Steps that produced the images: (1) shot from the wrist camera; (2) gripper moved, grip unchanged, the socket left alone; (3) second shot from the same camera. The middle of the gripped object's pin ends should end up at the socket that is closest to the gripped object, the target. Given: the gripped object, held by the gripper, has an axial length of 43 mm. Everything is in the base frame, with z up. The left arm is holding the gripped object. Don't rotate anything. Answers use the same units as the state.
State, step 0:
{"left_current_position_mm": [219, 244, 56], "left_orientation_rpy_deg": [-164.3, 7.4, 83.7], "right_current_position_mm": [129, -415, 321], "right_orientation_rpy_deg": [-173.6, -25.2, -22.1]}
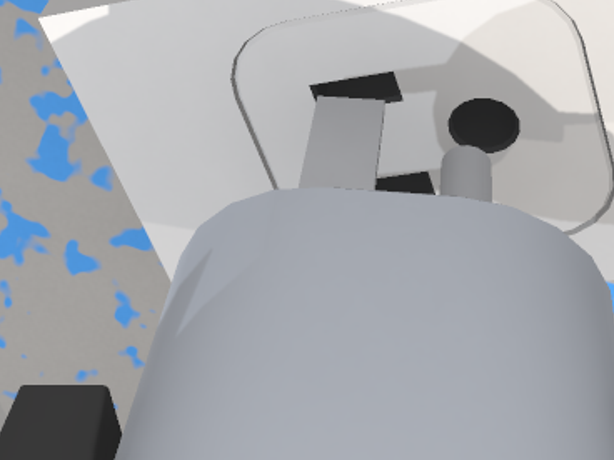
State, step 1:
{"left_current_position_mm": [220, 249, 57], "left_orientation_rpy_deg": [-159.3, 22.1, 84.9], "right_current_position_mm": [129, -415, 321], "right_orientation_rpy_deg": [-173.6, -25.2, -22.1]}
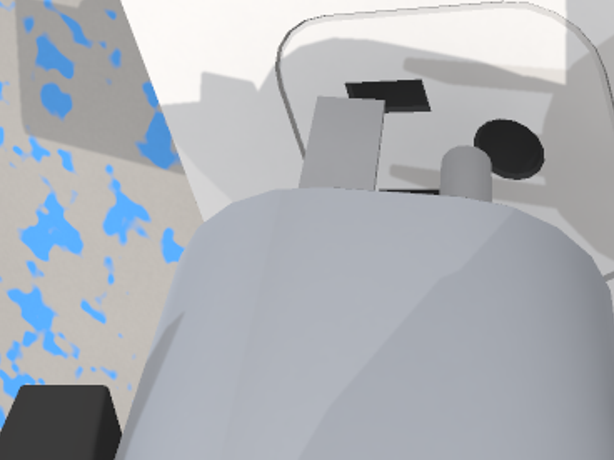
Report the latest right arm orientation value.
[-173.6, -25.2, -22.1]

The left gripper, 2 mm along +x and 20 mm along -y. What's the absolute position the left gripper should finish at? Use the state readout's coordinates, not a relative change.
[222, 229, 57]
